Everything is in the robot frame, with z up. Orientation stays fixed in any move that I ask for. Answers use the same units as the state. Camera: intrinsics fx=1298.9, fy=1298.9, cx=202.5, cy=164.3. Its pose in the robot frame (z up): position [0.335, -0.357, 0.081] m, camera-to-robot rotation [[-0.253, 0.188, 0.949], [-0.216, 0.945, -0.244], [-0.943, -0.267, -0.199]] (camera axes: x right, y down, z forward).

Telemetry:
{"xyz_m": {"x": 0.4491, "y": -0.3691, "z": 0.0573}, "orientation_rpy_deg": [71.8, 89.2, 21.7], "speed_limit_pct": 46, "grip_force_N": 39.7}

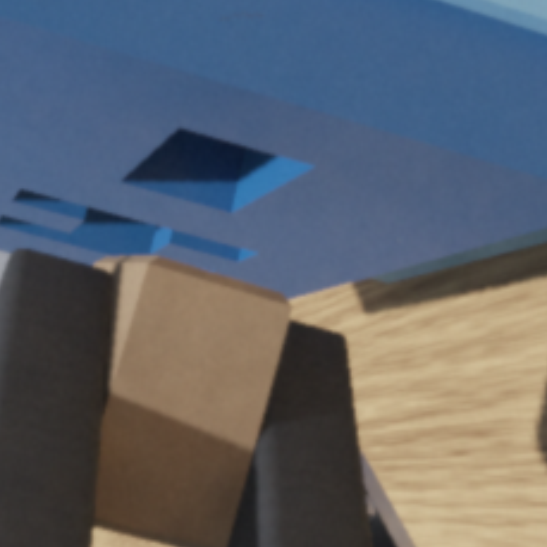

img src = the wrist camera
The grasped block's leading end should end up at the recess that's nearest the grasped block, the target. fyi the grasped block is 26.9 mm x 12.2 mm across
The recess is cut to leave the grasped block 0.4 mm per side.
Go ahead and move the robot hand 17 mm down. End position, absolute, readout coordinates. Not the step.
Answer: {"x": 0.4491, "y": -0.3691, "z": 0.0403}
